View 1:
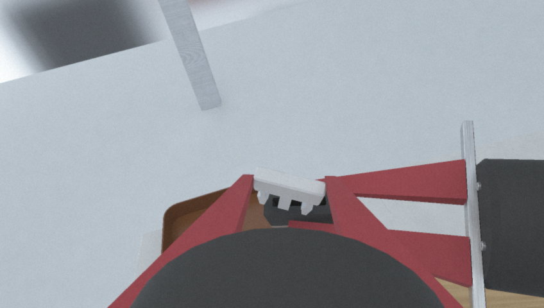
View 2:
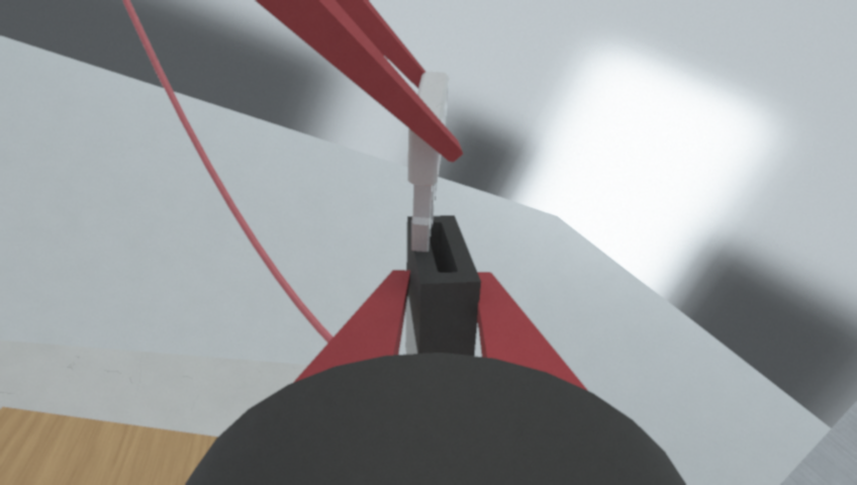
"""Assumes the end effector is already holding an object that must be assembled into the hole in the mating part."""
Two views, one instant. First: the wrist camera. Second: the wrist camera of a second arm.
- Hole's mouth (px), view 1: [298, 201]
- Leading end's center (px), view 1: [283, 205]
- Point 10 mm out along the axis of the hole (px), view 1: [297, 196]
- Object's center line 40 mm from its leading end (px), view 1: [289, 183]
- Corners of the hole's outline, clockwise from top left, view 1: [272, 197], [325, 196], [326, 205], [272, 206]
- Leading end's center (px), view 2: [424, 220]
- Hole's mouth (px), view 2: [439, 245]
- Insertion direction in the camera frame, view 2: [-0.03, 0.89, 0.46]
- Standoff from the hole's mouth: 5 mm
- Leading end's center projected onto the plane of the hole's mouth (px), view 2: [424, 232]
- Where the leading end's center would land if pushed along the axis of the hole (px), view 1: [284, 207]
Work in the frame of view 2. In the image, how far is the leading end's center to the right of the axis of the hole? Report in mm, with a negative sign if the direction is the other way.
-5
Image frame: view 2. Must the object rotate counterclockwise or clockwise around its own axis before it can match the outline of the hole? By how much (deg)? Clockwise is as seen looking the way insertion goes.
Counterclockwise, 12°
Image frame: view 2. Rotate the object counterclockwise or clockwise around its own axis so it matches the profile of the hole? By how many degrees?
Counterclockwise, 12°
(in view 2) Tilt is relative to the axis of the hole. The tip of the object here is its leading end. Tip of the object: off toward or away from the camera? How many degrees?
Away, 13°
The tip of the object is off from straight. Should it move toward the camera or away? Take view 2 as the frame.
toward
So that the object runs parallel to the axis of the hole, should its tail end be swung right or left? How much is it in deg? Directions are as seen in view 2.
Left, 1°
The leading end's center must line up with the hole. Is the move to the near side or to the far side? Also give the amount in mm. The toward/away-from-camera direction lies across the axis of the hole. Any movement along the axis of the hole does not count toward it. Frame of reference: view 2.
Near side, 9 mm
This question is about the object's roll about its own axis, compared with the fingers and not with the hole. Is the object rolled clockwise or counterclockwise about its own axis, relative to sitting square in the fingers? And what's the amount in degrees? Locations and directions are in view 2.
Clockwise, 12°
